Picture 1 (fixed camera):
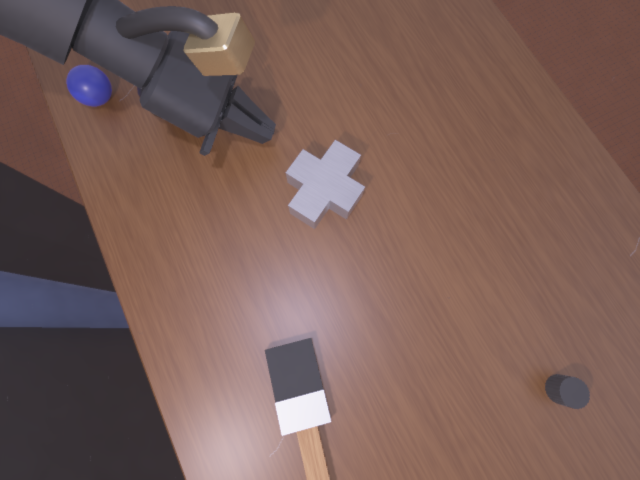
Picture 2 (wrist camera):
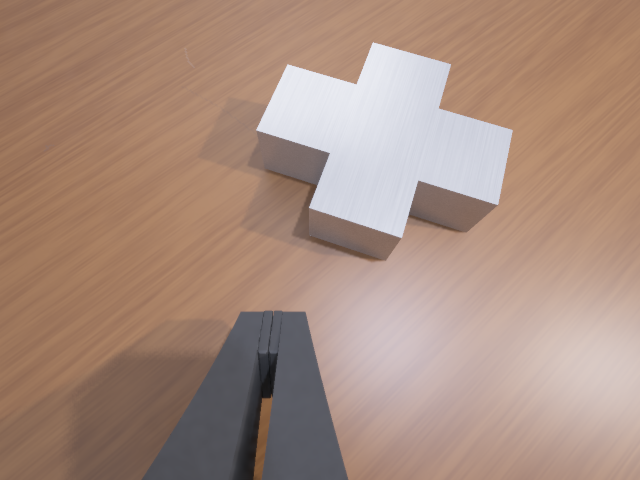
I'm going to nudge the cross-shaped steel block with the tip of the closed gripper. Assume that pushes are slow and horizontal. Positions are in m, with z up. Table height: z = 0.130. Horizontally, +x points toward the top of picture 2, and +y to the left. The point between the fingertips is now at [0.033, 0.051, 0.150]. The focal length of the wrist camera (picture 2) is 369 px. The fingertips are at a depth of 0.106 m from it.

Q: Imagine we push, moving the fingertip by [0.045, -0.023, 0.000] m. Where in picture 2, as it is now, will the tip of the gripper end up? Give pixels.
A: [351, 192]

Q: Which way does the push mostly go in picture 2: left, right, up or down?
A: up

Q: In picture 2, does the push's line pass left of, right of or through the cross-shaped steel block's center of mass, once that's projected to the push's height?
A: Through it

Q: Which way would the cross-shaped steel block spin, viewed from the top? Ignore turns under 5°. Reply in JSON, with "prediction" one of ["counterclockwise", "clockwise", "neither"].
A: {"prediction": "neither"}

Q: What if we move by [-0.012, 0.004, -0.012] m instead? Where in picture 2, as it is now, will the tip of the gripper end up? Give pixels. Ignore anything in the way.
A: [263, 377]

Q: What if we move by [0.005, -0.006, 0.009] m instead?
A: [293, 311]

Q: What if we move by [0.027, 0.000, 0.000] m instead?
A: [278, 243]

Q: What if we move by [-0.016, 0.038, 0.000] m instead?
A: [132, 393]

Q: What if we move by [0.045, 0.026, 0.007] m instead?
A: [194, 181]
